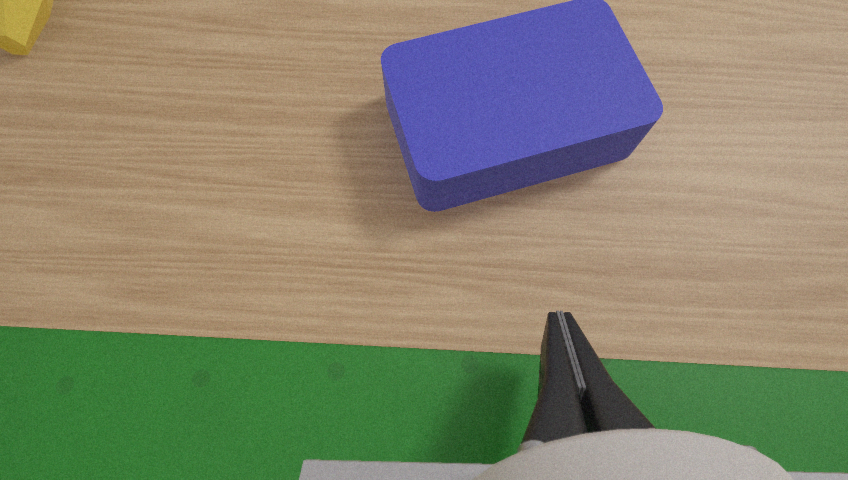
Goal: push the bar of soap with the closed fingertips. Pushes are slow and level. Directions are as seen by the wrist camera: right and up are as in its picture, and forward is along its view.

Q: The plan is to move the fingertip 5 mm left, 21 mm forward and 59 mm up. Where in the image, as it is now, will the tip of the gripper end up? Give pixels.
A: (522, 128)

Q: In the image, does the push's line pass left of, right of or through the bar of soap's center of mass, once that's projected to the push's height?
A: Through it

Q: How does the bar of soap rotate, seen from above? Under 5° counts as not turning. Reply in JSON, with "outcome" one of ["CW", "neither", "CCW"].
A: {"outcome": "neither"}
